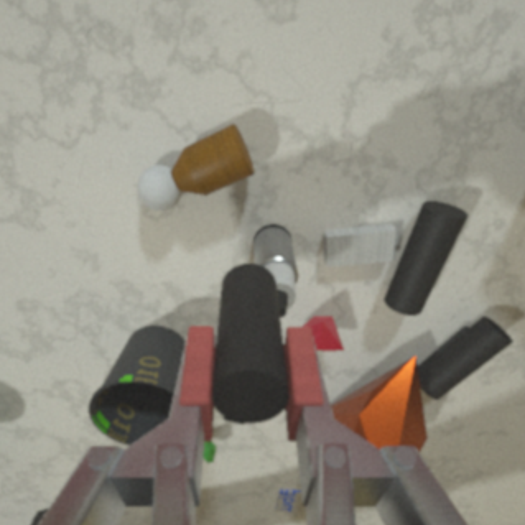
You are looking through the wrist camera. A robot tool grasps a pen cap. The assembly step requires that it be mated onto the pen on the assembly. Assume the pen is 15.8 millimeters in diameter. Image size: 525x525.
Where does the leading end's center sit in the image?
(249, 287)
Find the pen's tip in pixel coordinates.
(280, 313)
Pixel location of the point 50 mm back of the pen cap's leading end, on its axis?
(250, 386)
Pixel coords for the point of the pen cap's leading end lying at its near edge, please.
(246, 262)
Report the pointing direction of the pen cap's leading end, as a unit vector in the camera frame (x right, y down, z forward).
[0.00, -0.59, 0.81]
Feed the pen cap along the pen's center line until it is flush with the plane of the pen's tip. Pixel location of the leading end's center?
(249, 285)
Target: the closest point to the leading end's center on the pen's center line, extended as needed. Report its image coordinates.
(280, 314)
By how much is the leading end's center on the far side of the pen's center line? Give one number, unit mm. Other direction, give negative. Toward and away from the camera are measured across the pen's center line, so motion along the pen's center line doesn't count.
-13.9
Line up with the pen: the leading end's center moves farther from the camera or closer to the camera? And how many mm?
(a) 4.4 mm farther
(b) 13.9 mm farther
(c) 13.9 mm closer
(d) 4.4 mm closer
b
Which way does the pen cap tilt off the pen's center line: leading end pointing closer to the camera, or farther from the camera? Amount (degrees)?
0°
